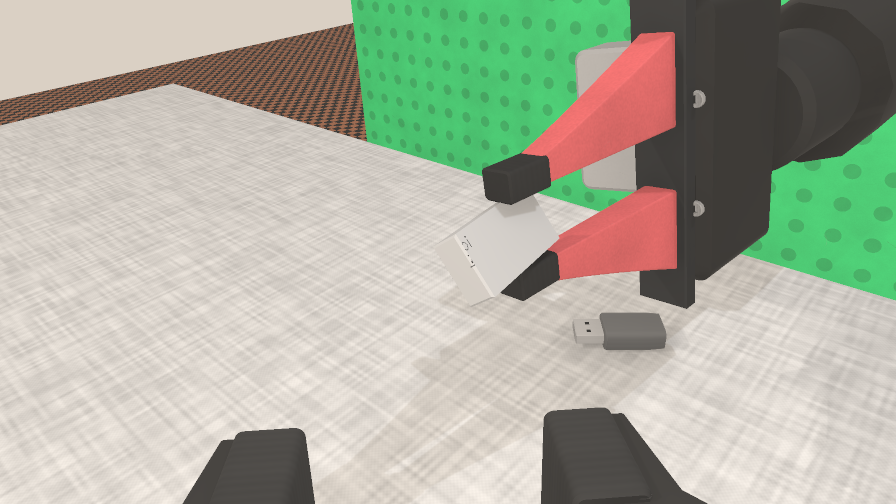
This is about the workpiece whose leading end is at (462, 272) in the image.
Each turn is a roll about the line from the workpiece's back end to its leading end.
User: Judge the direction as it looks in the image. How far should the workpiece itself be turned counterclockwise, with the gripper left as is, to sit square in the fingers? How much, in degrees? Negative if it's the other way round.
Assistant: -29
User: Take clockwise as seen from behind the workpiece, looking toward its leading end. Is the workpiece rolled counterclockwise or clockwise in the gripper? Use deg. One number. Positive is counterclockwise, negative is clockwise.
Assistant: -29
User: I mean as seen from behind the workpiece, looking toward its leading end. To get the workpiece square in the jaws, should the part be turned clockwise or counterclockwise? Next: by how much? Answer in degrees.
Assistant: 29 degrees counterclockwise
